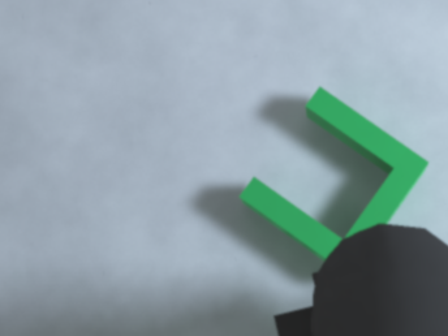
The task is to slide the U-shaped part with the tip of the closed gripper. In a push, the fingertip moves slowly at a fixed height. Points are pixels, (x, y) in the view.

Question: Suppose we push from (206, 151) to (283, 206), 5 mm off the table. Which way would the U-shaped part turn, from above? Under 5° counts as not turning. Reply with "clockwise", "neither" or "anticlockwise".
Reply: anticlockwise
